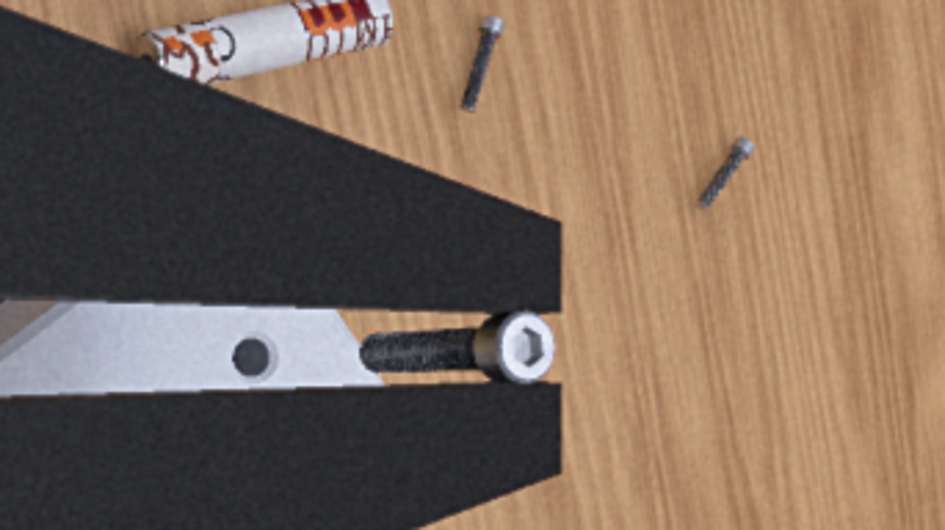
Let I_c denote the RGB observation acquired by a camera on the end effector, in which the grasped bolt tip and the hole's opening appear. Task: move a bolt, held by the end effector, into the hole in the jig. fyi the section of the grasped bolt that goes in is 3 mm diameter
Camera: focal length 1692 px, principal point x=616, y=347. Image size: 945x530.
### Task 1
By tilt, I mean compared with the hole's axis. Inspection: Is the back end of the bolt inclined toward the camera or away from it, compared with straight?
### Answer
The back end is inclined 3° away from the camera.
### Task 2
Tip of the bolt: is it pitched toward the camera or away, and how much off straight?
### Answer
Toward, 3°
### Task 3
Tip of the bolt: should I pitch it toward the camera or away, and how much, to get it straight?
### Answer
Away, 3°
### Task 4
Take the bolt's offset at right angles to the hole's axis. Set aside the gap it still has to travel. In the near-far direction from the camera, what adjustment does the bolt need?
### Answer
Move it farther from the camera.
